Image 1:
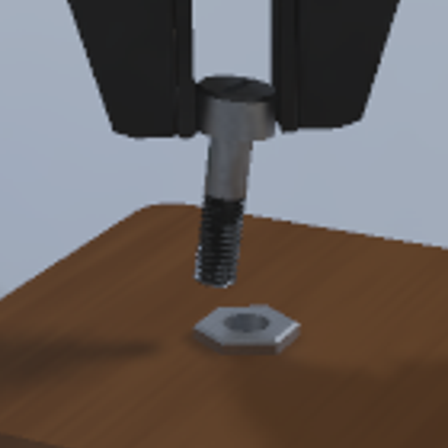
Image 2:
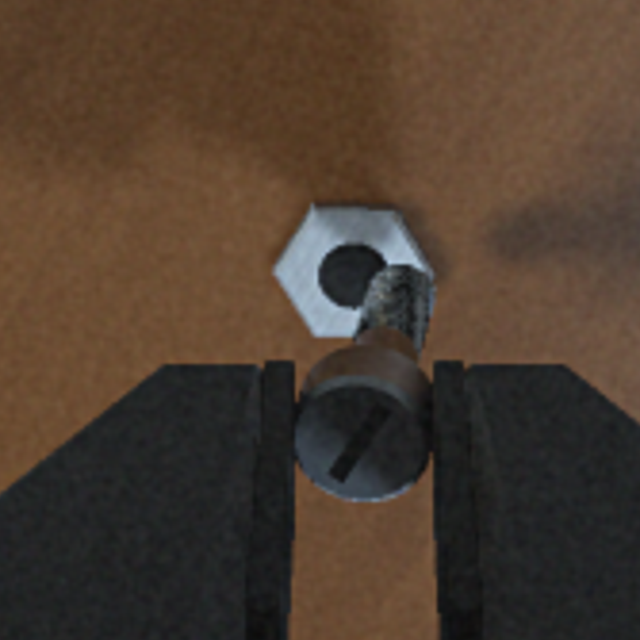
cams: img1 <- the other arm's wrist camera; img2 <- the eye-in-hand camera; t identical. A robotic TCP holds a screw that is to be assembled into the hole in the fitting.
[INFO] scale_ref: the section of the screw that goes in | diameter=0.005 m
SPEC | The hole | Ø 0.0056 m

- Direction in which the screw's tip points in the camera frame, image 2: [0.14, -0.42, 0.90]
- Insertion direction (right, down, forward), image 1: [0.01, 0.90, 0.43]
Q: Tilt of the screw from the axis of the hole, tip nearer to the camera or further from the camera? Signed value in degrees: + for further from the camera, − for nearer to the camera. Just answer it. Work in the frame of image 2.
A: -1
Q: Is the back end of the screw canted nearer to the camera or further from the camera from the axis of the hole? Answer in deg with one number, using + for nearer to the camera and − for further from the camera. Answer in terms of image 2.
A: -1
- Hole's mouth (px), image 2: [353, 276]
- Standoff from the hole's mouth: 5.9 mm
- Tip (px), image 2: [402, 292]
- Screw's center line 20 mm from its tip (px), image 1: [234, 111]
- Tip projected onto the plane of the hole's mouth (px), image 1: [214, 328]
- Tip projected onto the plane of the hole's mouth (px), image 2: [403, 259]
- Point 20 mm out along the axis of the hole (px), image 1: [248, 158]
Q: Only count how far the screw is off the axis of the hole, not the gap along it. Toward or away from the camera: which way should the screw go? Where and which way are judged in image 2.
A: Away from the camera
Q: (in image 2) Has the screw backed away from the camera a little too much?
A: No
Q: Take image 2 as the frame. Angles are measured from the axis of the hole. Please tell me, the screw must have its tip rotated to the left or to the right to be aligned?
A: To the left.
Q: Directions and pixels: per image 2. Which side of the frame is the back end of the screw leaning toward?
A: Left
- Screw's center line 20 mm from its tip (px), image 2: [365, 421]
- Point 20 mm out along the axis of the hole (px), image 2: [343, 396]
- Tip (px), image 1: [214, 280]
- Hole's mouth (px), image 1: [246, 322]
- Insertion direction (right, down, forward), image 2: [0.03, -0.40, 0.91]
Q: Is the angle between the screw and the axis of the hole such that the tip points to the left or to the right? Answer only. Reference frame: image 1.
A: Left
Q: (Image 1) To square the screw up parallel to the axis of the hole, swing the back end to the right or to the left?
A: Left
